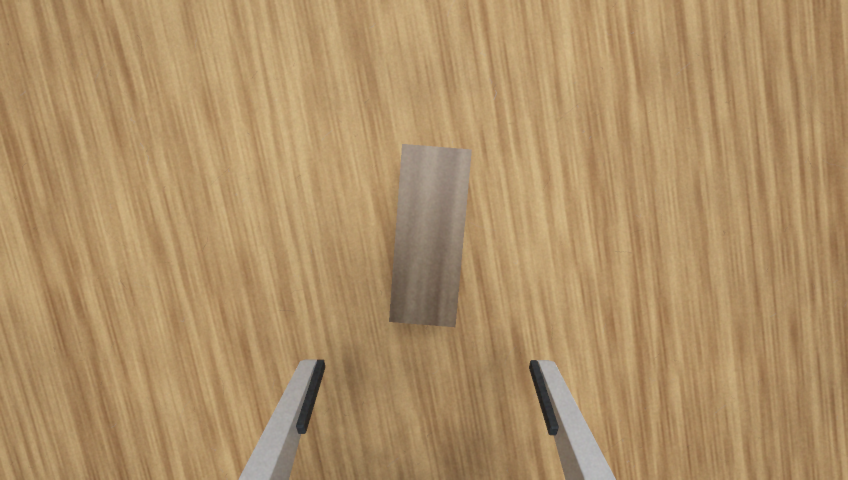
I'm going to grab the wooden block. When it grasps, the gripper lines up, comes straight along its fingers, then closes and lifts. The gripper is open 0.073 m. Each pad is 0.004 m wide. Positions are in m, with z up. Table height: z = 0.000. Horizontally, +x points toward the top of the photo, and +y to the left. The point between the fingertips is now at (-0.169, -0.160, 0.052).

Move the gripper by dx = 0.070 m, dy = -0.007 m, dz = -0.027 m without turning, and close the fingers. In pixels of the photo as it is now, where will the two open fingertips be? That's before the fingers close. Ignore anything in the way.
(355, 172) and (531, 172)

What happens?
It's held firmly, and lifts cleanly.
